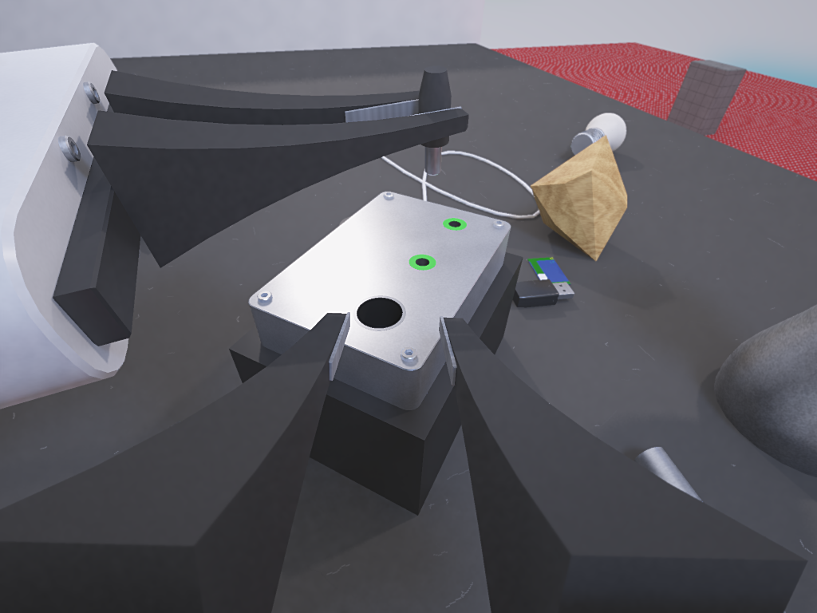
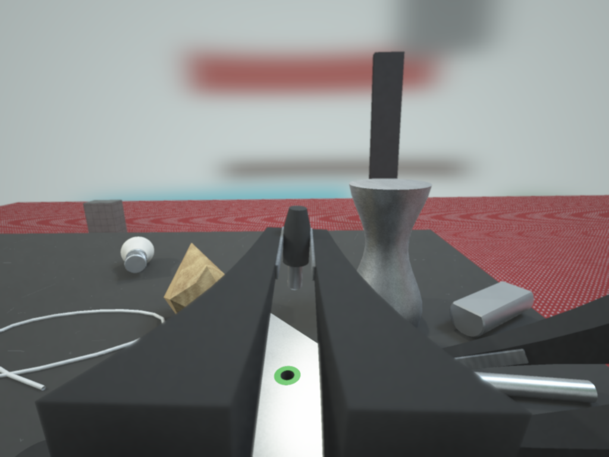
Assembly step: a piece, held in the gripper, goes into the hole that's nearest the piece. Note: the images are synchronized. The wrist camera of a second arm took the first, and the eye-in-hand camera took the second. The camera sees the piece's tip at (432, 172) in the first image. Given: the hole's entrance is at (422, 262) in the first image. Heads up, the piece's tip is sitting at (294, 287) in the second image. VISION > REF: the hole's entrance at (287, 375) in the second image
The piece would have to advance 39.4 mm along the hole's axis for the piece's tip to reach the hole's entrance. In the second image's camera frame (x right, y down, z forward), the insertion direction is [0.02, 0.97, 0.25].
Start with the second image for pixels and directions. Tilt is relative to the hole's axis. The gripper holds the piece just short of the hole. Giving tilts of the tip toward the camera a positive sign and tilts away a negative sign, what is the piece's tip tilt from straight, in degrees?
-4°
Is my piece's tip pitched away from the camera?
Yes.
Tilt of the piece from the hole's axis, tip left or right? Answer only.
left
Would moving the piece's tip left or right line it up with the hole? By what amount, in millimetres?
left, 4.0 mm
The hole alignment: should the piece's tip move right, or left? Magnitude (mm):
left, 4.0 mm
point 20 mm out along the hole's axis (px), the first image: (424, 218)
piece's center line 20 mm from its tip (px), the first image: (434, 111)
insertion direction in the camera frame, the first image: [-0.02, 0.75, 0.66]
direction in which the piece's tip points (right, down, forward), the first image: [0.02, 0.69, 0.72]
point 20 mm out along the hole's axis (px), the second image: (285, 332)
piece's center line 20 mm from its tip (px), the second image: (296, 238)
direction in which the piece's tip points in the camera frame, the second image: [-0.05, 0.95, 0.31]
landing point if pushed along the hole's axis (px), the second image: (297, 374)
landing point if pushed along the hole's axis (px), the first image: (426, 267)
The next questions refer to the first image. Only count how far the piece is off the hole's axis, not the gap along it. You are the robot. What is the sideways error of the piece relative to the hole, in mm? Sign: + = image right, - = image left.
+1.9 mm
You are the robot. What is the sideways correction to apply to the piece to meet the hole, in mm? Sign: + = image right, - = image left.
-1.9 mm
